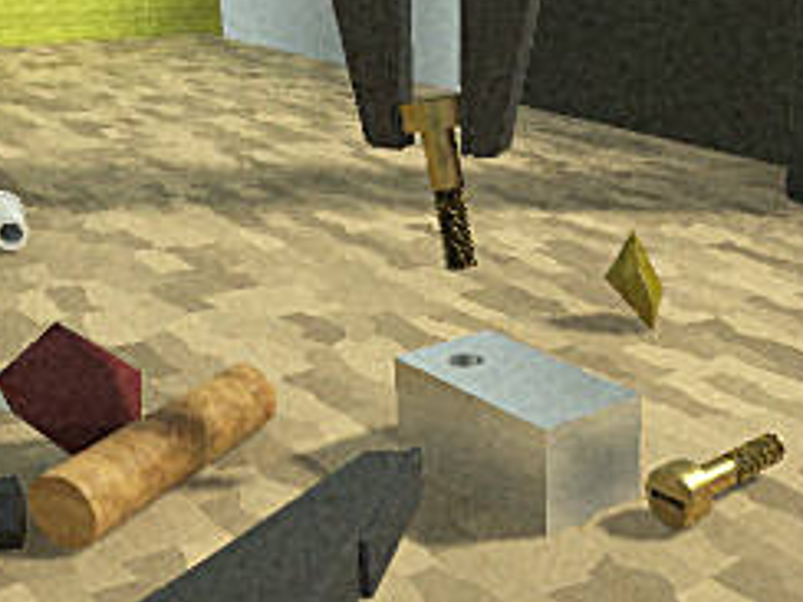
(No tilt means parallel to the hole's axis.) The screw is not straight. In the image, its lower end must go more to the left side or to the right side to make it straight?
left

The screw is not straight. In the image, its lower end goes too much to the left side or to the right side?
right

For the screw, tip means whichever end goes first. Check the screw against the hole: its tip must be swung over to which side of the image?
Left

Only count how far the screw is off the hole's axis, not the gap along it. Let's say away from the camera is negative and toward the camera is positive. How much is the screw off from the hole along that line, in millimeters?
+6.3 mm

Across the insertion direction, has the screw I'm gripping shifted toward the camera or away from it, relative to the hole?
It has shifted toward the camera.

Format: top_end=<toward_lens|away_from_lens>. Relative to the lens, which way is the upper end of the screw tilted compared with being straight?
top_end=away_from_lens
